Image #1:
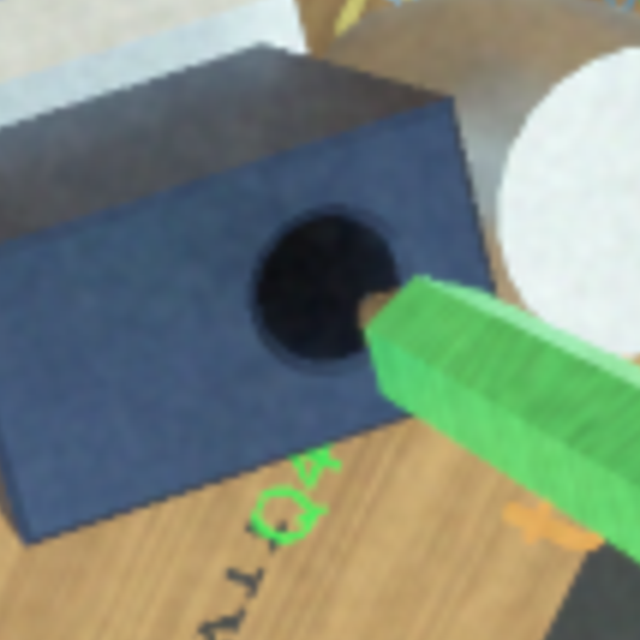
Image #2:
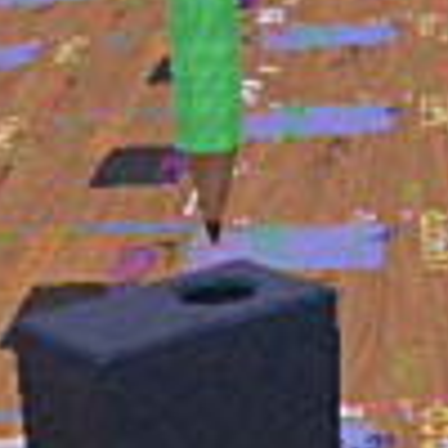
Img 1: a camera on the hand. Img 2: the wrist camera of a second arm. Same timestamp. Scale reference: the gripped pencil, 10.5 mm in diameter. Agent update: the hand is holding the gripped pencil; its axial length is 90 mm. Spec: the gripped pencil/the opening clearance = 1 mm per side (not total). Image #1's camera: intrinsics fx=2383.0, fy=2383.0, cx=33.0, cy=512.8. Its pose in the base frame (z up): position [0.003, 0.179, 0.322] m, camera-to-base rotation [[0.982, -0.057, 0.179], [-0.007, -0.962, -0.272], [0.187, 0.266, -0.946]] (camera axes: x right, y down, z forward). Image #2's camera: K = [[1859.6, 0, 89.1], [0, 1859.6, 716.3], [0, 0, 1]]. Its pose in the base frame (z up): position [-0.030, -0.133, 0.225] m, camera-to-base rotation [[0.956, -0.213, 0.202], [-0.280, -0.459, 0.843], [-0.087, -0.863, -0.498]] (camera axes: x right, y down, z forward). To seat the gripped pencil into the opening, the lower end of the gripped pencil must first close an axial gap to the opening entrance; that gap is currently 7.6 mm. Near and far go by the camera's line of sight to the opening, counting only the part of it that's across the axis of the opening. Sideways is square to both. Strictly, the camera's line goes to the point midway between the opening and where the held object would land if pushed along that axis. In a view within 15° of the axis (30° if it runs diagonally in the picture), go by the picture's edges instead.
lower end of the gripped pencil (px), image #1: [363, 305]
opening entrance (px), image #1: [333, 291]
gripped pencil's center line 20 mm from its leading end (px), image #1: [453, 355]
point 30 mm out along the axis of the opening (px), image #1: [461, 366]
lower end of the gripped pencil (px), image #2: [214, 242]
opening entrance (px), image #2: [216, 290]
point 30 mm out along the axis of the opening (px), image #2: [206, 96]
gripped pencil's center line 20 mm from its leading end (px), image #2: [208, 112]
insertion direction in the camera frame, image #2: [0.09, 0.86, 0.50]
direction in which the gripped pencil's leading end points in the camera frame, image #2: [0.08, 0.87, 0.49]
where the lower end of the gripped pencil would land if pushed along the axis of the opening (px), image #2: [217, 289]
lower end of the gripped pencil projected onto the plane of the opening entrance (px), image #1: [334, 288]
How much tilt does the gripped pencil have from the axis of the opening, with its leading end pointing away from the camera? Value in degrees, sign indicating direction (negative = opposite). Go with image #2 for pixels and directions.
0
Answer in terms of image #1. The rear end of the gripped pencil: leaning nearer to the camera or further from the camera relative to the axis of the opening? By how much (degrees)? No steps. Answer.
0°
